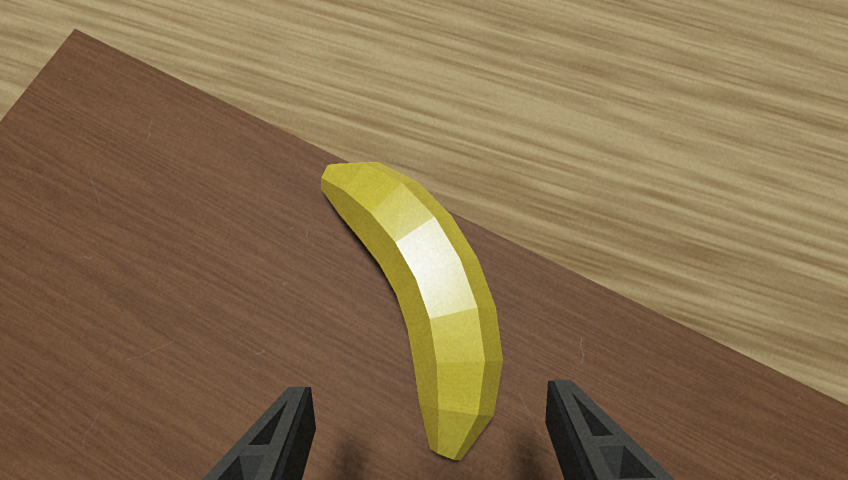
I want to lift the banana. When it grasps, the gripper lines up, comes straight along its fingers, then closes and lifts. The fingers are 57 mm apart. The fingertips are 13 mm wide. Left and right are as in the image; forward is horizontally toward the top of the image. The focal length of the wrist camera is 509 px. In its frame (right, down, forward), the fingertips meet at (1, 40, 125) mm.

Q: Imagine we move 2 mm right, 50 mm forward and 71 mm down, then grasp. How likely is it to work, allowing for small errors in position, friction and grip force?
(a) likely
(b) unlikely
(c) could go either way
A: a

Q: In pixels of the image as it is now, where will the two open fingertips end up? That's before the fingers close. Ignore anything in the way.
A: (362, 268) and (503, 264)
